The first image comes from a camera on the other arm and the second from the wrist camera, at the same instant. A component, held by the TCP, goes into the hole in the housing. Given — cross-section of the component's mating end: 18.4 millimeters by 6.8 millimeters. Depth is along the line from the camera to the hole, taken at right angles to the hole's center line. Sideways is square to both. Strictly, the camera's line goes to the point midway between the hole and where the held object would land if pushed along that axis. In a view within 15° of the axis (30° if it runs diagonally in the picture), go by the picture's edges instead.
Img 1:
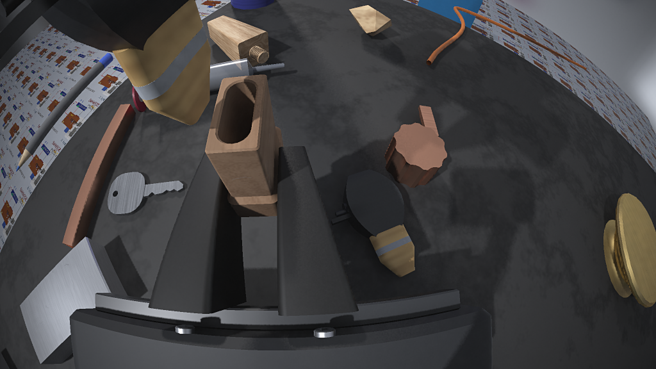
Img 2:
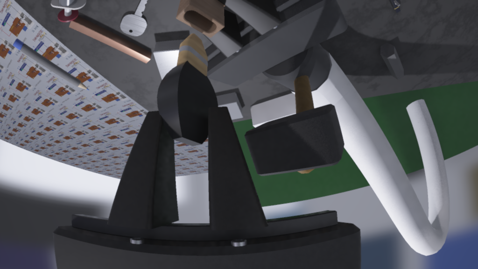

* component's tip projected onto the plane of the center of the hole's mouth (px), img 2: (196, 33)

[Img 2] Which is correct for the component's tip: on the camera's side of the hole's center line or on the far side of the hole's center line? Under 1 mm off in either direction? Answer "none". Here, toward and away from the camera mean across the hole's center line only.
far side

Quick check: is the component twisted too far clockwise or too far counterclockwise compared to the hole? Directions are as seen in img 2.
clockwise

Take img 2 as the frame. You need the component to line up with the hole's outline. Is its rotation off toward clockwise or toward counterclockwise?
It's off toward clockwise.
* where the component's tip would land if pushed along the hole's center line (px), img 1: (203, 122)
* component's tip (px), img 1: (198, 110)

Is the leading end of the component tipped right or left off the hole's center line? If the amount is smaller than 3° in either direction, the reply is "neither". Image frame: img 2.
neither
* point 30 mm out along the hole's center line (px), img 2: (197, 66)
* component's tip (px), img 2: (196, 38)
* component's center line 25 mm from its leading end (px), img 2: (191, 76)
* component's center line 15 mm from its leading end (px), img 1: (170, 54)
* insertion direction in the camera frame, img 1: [-0.04, 0.47, 0.88]
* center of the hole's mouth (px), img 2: (200, 22)

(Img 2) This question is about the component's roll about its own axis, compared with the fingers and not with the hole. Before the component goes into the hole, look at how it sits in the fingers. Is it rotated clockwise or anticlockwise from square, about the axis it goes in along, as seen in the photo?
It's rotated anticlockwise from square.

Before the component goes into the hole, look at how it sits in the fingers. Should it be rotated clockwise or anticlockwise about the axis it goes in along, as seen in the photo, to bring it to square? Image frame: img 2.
It should be rotated clockwise.

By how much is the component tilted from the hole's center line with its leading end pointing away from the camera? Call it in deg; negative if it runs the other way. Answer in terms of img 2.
-2
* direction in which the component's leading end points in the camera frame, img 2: [-0.04, -0.95, 0.30]
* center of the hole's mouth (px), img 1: (237, 108)

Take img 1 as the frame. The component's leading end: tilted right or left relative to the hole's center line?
right
